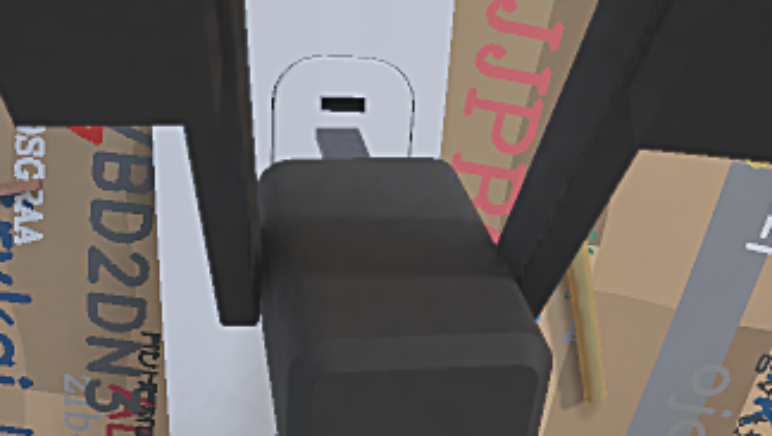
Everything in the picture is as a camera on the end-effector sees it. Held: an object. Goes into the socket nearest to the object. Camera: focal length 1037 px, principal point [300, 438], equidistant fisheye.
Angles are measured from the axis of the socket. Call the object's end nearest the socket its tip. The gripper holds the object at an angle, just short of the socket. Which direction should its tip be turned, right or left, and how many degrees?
Right, 7 degrees
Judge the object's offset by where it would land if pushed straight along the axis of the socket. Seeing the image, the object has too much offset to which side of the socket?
The left
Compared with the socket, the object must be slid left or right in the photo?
Right
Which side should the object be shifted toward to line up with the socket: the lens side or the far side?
the far side
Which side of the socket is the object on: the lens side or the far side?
the lens side
